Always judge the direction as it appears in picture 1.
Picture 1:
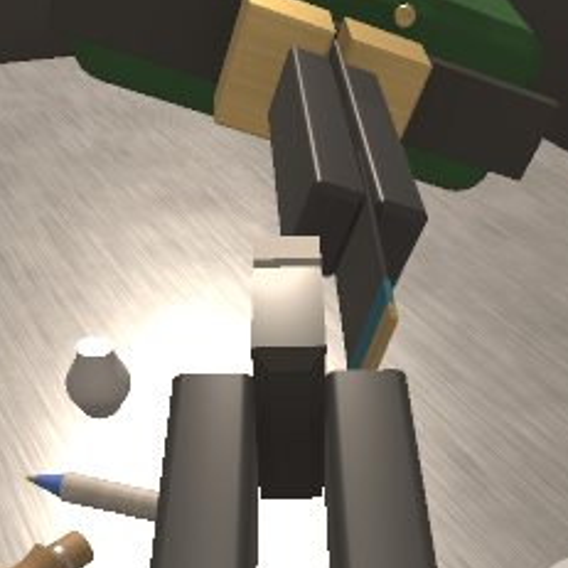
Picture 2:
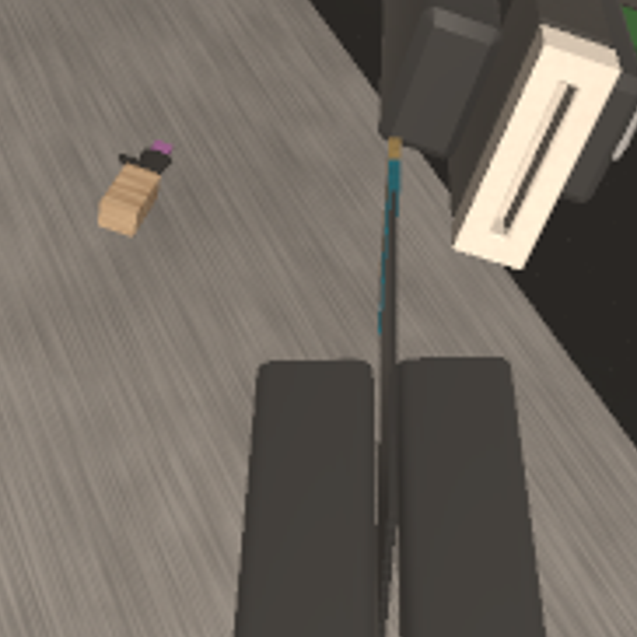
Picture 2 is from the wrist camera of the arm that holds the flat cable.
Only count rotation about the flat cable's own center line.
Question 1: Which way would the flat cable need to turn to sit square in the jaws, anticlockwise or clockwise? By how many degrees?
clockwise, 4 deg
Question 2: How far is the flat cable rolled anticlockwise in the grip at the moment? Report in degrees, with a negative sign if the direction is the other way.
+4
